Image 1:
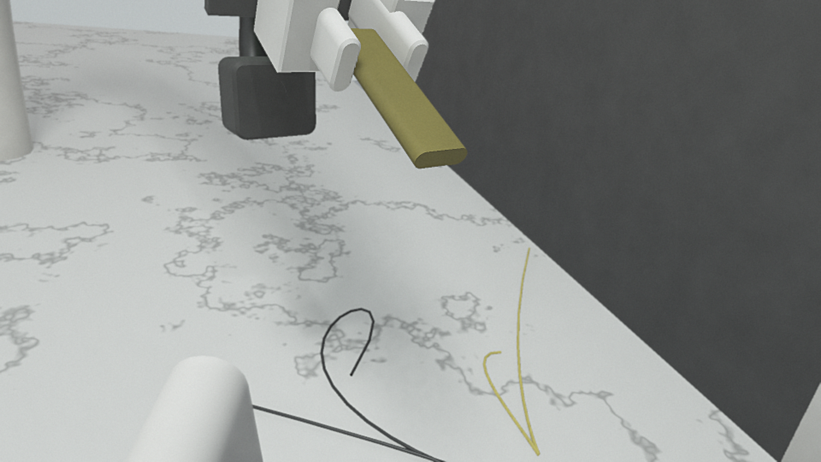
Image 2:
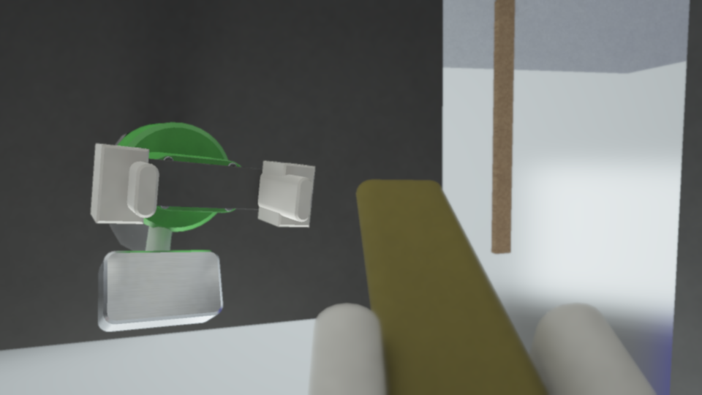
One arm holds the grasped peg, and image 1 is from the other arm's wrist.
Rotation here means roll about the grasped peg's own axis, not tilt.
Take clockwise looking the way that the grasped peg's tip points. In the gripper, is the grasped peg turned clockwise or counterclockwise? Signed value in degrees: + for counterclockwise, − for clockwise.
-2
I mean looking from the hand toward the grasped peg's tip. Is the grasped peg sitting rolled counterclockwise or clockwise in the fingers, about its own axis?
clockwise
